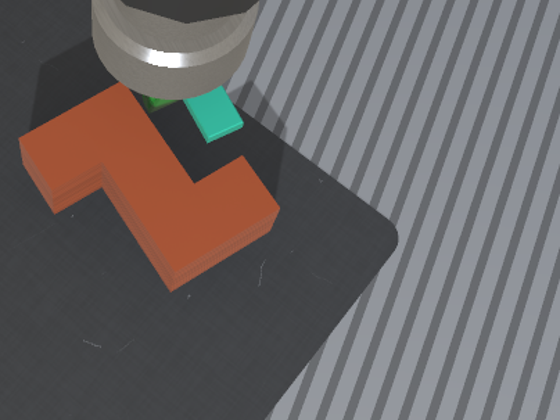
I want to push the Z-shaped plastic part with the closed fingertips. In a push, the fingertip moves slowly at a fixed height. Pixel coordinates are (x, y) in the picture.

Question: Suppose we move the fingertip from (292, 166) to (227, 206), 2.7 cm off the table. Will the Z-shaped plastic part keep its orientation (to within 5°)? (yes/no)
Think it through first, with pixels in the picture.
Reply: In the picture, it goes mostly left.
The center of mass is at (146, 185). Projected to the push's height, it's at (147, 176).
The push's line passes below the center of mass.
Pushing left, below the center of mass, turns it clockwise.
Answer: no
